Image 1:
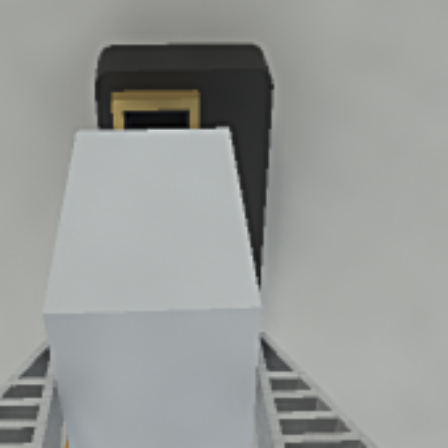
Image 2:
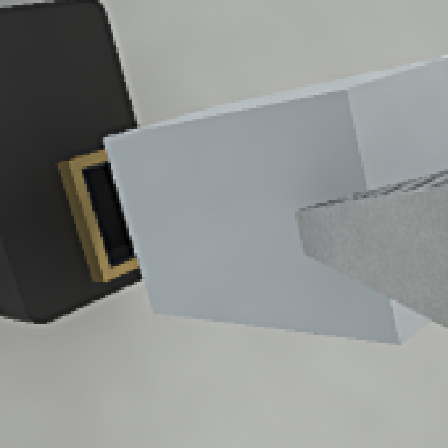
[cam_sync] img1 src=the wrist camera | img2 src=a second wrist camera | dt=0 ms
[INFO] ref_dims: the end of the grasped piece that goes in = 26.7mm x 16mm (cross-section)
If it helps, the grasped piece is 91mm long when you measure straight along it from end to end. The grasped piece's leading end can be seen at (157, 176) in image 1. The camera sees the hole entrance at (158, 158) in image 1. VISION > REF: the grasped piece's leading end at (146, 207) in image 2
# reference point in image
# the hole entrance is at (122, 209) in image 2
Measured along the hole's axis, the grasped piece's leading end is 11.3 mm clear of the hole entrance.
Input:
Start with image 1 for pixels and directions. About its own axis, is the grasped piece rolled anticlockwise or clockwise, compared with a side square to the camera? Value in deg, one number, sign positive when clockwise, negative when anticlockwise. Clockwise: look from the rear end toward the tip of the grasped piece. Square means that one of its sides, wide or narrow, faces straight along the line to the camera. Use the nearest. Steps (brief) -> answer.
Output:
Across its tip, its midline runs from (130, 177) to (183, 176)
Square to the camera, that would run from (130, 176) to (183, 177)
So it's rolled about 2° anticlockwise
So: -2
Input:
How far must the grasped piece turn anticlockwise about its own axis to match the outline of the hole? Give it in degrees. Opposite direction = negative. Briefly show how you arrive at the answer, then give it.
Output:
Across its tip, its midline runs from (130, 177) to (183, 176)
Matched to the hole, that would run from (130, 177) to (183, 176)
So it's rolled about 0°
So: 0
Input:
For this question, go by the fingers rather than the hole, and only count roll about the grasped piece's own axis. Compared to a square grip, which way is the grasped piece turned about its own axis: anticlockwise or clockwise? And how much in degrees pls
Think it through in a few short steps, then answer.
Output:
Across its tip, its midline runs from (130, 177) to (183, 176)
Square in the fingers, that would run from (130, 176) to (183, 176)
So it's rolled about 1° anticlockwise
So: Anticlockwise, 1°
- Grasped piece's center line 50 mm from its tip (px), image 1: (157, 278)
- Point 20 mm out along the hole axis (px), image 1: (159, 191)
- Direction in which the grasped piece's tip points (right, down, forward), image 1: [-0.06, -0.68, 0.73]
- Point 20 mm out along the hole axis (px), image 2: (163, 207)
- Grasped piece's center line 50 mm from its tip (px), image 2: (274, 199)
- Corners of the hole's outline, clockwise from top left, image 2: (84, 171), (133, 156), (158, 244), (112, 264)
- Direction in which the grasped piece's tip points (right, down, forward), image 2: [-0.68, 0.00, 0.74]
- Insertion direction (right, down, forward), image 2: [-0.67, 0.00, 0.74]
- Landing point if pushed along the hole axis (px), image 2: (123, 208)
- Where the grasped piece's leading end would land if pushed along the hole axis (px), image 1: (156, 158)
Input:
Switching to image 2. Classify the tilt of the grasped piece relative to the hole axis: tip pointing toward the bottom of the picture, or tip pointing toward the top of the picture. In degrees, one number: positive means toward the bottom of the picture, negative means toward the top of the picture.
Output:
0
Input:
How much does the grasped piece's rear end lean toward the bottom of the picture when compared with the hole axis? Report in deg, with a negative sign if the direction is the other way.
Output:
0
